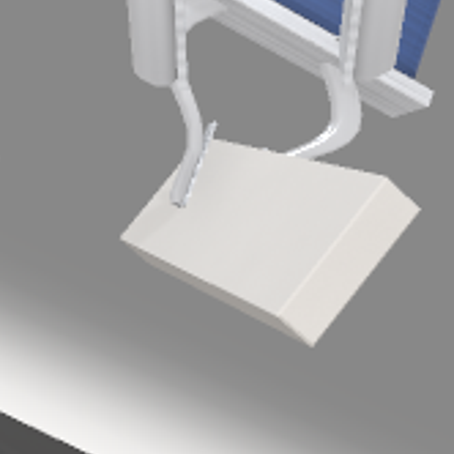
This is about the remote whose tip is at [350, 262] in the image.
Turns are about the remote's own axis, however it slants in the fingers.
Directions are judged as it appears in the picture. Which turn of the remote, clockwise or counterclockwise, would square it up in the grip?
counterclockwise
